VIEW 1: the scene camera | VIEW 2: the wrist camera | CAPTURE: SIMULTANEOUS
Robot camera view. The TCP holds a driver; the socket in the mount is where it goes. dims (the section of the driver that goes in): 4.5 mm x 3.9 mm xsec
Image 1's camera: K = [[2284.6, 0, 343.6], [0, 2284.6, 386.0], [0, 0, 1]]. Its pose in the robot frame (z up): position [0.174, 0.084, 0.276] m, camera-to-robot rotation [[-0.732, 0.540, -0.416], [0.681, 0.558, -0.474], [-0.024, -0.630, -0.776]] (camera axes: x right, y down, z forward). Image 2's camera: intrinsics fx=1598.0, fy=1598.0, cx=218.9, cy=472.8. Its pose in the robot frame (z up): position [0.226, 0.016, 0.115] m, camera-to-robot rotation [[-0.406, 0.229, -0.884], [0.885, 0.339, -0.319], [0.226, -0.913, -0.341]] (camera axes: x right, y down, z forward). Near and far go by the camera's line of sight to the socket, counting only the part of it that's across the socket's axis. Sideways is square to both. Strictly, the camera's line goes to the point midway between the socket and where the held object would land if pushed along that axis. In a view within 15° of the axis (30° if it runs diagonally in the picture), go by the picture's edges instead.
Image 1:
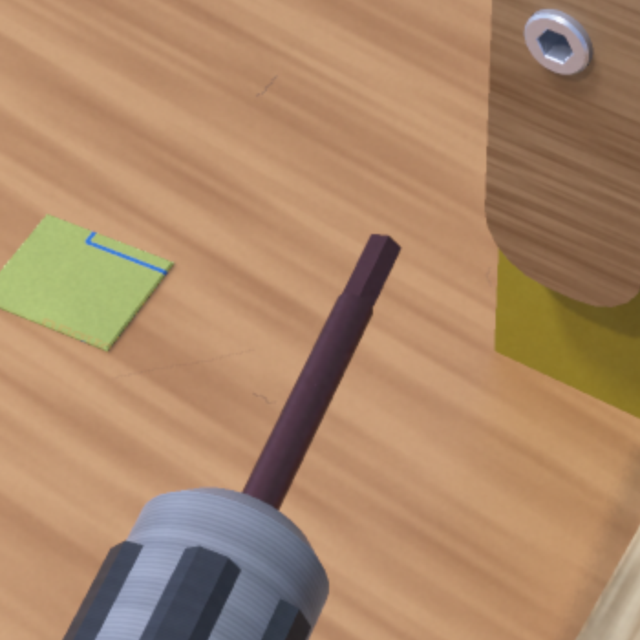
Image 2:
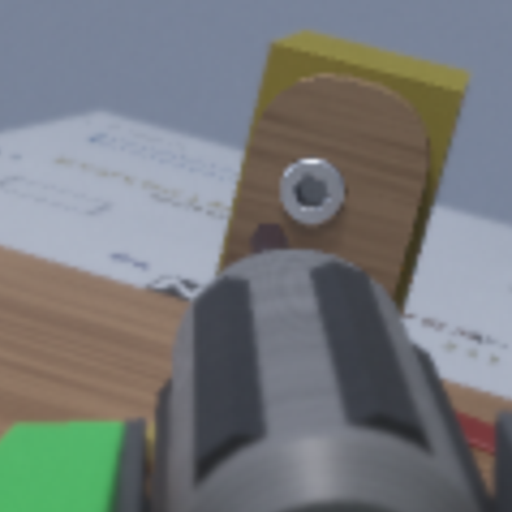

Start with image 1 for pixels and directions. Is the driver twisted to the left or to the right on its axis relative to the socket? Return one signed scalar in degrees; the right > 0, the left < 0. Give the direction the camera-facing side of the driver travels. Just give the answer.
-14

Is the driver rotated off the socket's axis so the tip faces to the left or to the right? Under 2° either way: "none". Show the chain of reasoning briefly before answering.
Tip at x=384, y=244
50 mm back along its center line: x=220, y=583
If it were straight, that would be at x=135, y=539
The difference has a component of 93.0 px to the right
At about 9.42 px/mm, that's 93.0 / 9.42 = 9.9 mm
Its tail end leans asin(9.9 / 50) = 11° that way, so its tip points to the left
Answer: left

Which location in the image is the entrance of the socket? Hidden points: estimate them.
x=554, y=46

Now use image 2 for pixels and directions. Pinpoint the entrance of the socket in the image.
x=311, y=192

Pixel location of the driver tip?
x=269, y=238

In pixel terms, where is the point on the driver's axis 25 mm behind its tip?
x=279, y=298

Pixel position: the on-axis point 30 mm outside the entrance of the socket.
x=281, y=226

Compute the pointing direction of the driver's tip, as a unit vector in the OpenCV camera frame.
[-0.01, -0.39, 0.92]

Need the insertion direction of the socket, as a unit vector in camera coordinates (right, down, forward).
[0.18, -0.31, 0.94]

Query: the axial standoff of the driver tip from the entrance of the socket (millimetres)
40.4 mm

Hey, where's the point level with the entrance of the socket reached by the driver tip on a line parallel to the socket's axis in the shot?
x=310, y=190

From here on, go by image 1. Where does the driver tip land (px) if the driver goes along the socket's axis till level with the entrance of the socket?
x=554, y=44
